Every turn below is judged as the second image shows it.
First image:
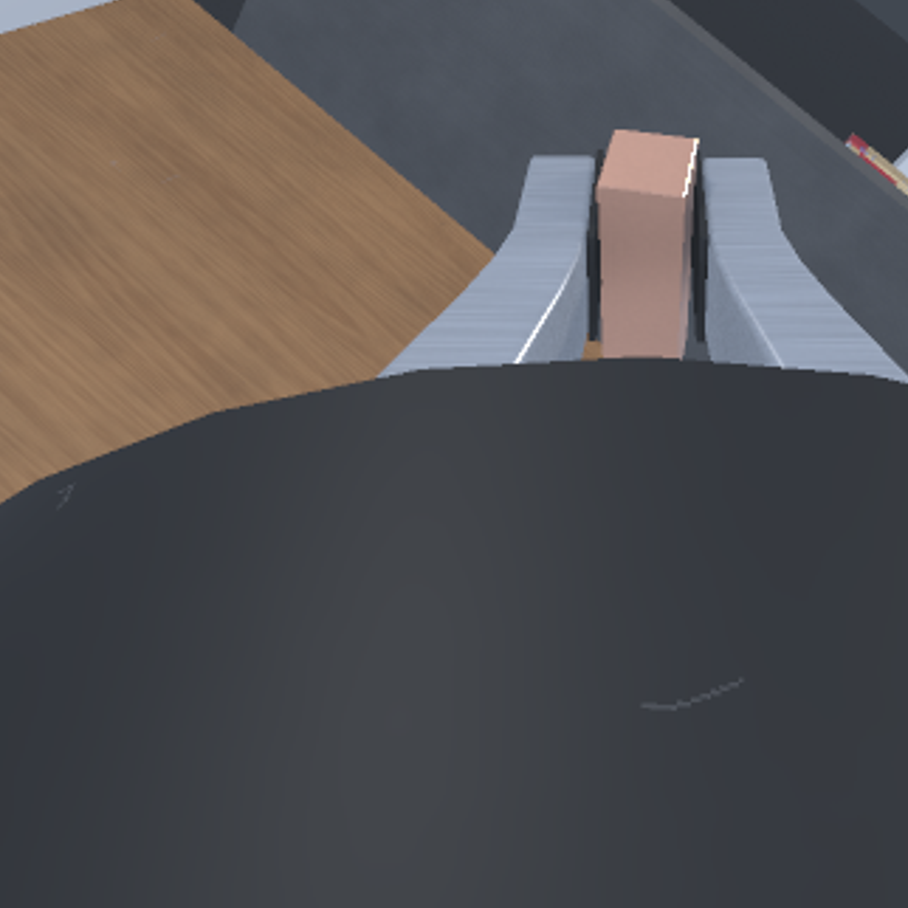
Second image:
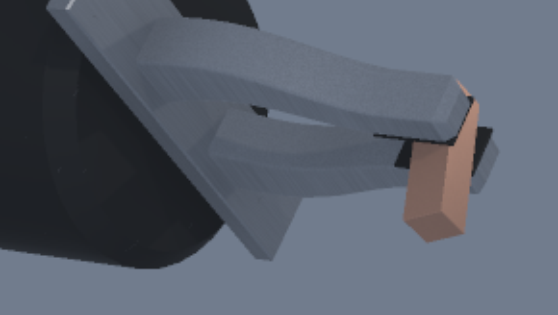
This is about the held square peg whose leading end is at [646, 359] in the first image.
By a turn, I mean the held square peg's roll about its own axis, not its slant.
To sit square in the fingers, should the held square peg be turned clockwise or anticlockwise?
clockwise
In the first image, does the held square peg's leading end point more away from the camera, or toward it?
away
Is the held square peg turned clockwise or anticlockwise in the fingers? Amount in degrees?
10 deg anticlockwise
